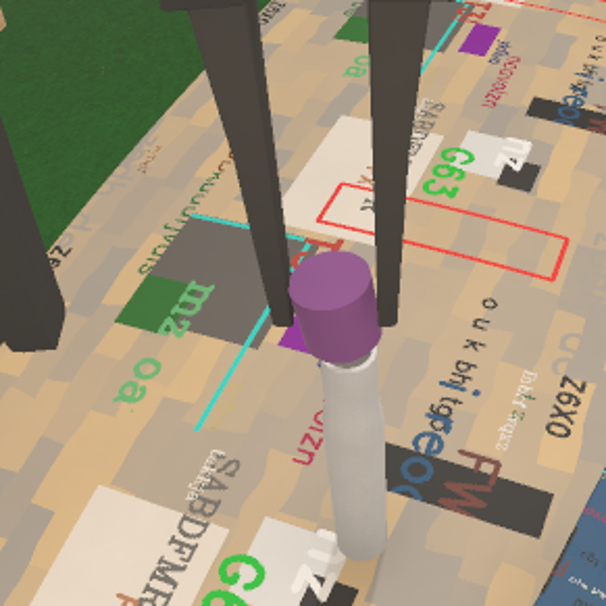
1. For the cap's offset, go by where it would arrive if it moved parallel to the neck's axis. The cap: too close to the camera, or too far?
Too close
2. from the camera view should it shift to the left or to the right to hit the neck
to the right
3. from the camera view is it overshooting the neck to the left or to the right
to the left
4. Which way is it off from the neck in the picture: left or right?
Left
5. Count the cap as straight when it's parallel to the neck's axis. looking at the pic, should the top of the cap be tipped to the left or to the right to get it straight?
right
